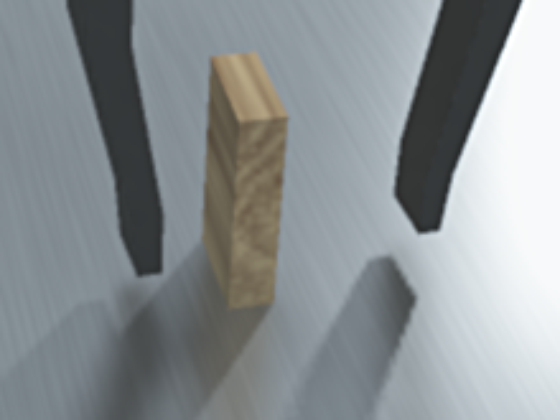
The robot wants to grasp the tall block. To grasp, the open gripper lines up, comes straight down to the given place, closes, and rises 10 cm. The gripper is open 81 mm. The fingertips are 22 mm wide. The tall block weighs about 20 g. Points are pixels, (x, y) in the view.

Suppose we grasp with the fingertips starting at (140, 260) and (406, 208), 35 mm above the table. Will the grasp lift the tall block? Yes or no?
No
